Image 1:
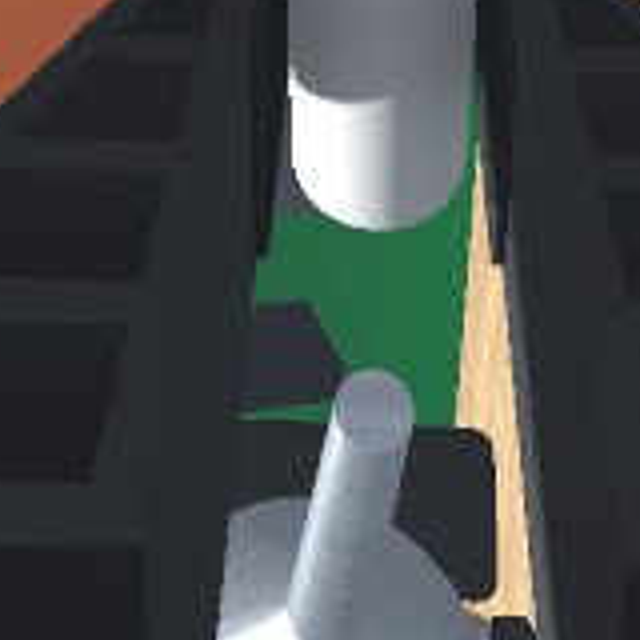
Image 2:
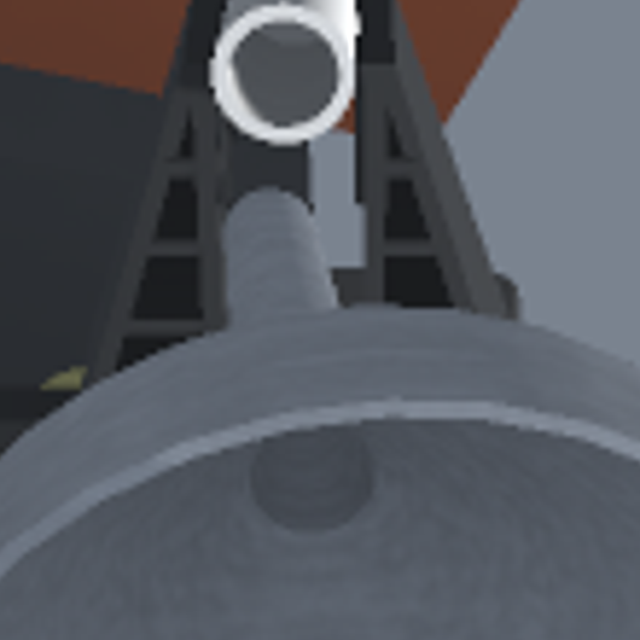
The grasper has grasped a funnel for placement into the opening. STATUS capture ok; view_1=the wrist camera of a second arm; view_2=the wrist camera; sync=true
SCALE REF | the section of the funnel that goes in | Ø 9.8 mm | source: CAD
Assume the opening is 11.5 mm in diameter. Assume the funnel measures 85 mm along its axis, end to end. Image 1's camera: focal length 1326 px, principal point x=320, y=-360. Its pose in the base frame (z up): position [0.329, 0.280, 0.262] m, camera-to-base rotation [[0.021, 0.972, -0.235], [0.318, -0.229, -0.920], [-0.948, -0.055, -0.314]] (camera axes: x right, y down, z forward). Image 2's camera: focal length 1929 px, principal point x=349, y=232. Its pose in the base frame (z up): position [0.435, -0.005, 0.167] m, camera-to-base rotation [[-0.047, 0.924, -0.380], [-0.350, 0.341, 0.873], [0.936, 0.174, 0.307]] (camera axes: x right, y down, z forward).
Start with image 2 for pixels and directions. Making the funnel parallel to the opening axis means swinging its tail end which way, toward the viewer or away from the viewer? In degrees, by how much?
1° away

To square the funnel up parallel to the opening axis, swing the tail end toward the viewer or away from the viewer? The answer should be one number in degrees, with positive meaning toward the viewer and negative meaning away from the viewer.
-1

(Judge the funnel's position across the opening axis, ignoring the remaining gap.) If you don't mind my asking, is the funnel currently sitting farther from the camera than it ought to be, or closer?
farther

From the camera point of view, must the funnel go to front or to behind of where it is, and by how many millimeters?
To front, 3.9 mm
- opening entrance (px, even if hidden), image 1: x=378, y=151
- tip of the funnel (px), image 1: x=374, y=409
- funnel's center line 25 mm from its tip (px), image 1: x=347, y=527
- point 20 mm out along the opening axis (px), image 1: x=376, y=284
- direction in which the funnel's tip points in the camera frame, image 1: [0.09, -0.83, -0.55]
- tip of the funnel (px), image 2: x=269, y=231
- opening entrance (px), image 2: x=283, y=74
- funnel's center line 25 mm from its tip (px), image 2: x=290, y=350
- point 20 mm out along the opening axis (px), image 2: x=275, y=135
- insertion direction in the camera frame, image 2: [0.01, -0.36, 0.93]
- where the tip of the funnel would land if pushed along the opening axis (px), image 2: x=284, y=110
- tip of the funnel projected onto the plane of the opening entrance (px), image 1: x=378, y=192

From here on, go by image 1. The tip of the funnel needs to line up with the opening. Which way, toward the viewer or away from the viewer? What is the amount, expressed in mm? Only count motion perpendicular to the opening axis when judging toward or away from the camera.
3.9 mm away

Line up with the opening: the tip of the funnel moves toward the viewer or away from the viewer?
away
